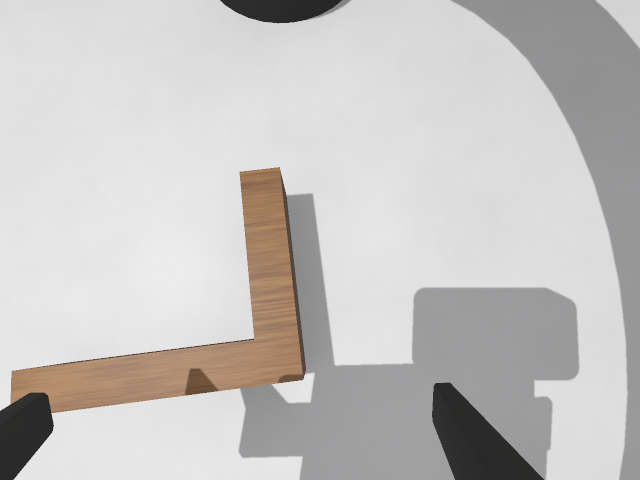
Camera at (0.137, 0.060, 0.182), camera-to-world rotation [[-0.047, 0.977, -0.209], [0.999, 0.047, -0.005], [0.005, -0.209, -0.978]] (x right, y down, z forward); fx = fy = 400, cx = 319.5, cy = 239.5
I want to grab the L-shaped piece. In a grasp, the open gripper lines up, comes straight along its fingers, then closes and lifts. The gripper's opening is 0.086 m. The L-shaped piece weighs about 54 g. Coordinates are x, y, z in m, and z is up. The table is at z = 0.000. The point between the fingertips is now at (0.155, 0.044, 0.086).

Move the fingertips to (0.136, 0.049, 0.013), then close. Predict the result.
A finger hits the L-shaped piece on the way in.
